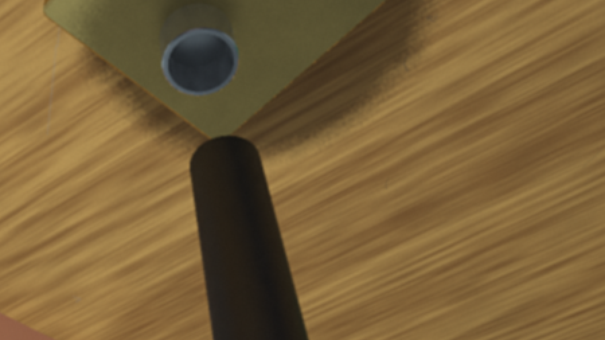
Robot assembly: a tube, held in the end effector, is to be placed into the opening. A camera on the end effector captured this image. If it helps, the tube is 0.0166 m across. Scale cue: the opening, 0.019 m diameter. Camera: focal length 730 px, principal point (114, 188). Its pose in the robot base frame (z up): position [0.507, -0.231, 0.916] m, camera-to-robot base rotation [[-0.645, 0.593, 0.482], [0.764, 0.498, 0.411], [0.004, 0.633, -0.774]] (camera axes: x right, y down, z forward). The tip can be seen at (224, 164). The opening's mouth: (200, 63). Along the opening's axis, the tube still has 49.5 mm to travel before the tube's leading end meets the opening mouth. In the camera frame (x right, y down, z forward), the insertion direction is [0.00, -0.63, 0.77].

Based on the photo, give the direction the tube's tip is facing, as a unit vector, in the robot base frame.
[0.00, 0.00, -1.00]
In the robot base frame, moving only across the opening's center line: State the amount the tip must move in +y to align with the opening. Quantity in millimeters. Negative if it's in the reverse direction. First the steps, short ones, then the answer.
Move right ≈ -1.1 mm, along [-0.81, 0.59, 0.00]
Move away from the camera ≈ 1.2 mm, along [0.59, 0.81, 0.00]
y: -1.1 × 0.59 + 1.2 × 0.81 = 0.3 mm
Answer: 0.3
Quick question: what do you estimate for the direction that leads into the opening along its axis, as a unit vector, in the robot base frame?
[0.00, 0.00, -1.00]
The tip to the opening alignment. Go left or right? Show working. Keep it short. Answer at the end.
Tip at (224, 164), opening at (200, 63)
Gap along the axis ≈ 49.5 mm
Pushed straight in, it lands at (203, 59)
Its miss has a component of 3.8 px right
Scale that way ≈ 3.54 px/mm
Offset = 3.8 / 3.54 = 1.1 mm
Answer: Left
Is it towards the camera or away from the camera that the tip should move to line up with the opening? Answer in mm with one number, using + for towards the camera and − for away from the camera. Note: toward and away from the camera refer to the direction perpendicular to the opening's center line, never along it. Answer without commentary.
-1.2
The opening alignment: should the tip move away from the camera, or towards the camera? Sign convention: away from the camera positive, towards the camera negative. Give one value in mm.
1.2
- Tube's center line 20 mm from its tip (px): (236, 221)
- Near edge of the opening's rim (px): (195, 34)
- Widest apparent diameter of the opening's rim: 67 px
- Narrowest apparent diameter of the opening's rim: 57 px
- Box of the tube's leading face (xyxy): [189, 135, 260, 191]
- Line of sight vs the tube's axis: 38°
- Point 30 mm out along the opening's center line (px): (212, 122)
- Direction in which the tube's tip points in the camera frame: [0.00, -0.63, 0.77]
